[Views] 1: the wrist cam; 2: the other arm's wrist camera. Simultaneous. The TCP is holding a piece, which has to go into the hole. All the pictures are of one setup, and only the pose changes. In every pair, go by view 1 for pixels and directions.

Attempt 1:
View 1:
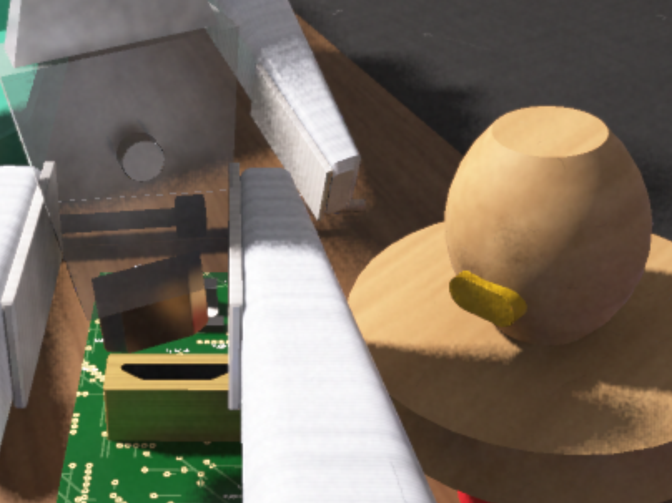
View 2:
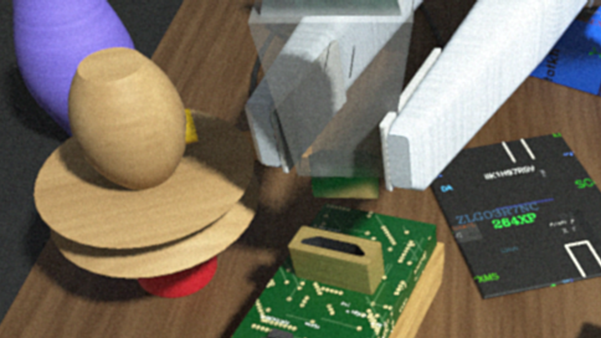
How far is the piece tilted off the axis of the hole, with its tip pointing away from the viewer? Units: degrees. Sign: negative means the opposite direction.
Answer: -3
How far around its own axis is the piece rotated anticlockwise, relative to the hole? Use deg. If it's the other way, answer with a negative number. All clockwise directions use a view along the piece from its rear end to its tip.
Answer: +19
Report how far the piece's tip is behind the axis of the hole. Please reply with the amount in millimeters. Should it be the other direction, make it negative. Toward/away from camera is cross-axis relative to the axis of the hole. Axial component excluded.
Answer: -6.0
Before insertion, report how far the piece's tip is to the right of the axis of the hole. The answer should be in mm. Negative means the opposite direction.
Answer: -2.4
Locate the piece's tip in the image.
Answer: (159, 340)
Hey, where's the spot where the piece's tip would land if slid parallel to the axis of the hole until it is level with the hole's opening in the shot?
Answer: (162, 399)

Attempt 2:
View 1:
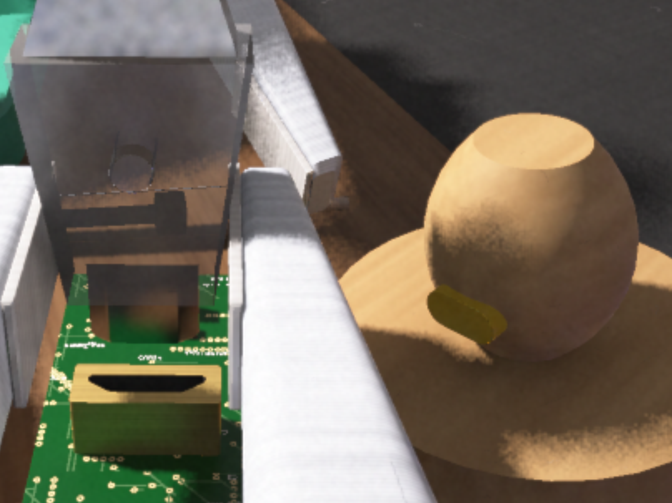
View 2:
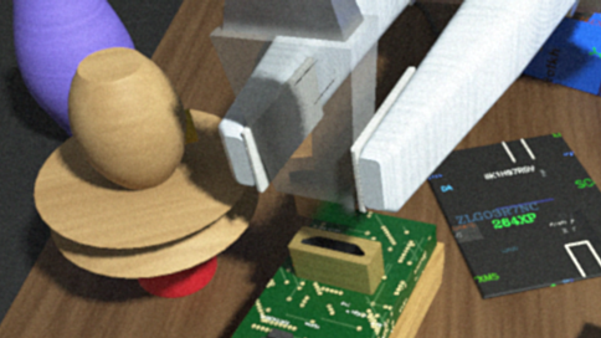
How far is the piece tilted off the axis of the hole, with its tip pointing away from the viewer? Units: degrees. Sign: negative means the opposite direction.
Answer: 0
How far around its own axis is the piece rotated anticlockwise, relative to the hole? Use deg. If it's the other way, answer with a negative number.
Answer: 0
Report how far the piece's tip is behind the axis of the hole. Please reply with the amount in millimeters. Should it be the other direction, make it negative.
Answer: 0.0
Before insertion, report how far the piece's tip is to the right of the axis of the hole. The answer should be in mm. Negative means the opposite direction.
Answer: 0.0
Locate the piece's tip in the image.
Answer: (144, 338)
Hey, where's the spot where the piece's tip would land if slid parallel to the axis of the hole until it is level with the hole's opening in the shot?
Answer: (146, 383)

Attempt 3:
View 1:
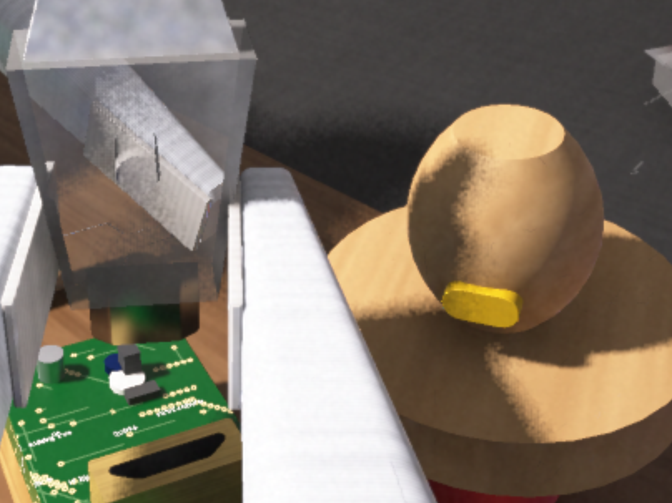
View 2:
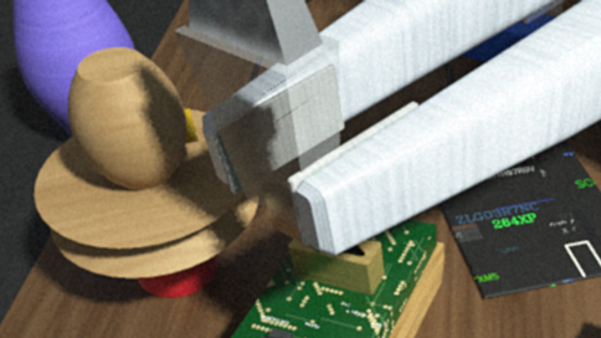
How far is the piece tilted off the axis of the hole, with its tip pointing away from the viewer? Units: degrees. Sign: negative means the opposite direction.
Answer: 0
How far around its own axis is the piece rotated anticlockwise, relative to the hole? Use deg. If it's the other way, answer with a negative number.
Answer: -18
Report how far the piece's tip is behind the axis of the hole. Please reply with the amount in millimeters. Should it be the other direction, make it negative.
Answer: +11.0
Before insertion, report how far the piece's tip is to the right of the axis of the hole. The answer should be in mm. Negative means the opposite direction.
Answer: -2.8
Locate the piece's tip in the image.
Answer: (146, 338)
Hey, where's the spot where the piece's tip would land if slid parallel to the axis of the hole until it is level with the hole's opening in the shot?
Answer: (148, 402)

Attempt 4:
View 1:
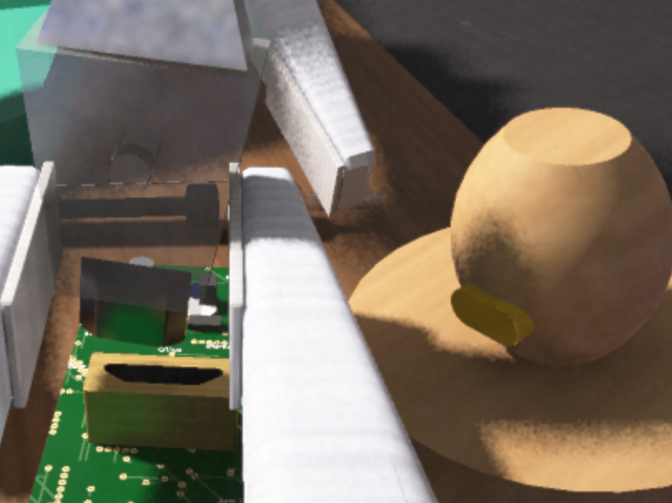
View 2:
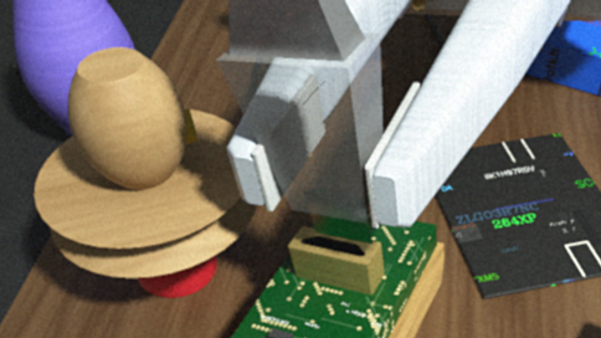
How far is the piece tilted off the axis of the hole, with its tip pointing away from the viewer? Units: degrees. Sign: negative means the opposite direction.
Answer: 0
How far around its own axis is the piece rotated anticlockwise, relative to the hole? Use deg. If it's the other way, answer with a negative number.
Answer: -4
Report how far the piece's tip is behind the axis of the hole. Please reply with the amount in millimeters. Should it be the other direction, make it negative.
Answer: +2.0
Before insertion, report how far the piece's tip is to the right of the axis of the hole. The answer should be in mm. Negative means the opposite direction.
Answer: -4.2
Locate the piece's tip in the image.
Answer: (130, 338)
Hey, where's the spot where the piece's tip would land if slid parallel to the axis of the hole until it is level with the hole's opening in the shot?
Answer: (132, 366)

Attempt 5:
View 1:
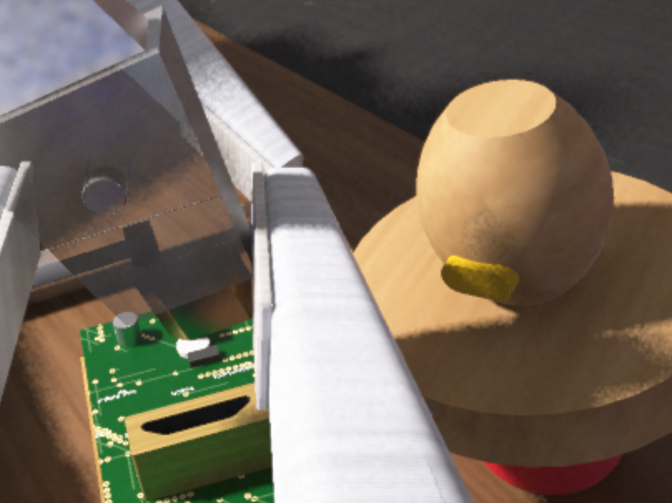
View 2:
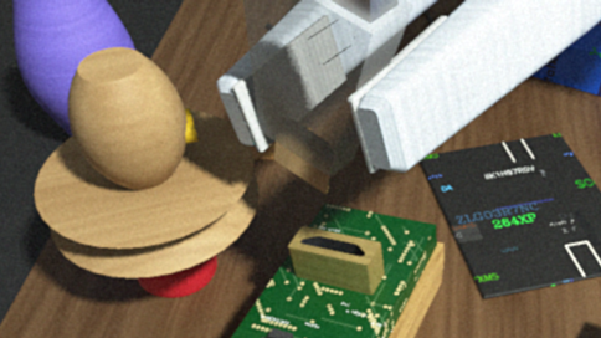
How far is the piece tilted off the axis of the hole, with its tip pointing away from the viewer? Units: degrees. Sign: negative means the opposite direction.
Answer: 0
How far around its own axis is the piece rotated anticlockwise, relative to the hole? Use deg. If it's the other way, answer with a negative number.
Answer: -12
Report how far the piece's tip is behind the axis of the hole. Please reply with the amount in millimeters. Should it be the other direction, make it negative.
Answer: -1.7
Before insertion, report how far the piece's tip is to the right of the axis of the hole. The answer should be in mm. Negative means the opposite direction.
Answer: +6.0
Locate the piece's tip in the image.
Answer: (220, 325)
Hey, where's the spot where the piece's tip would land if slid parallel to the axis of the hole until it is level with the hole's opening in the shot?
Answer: (238, 416)
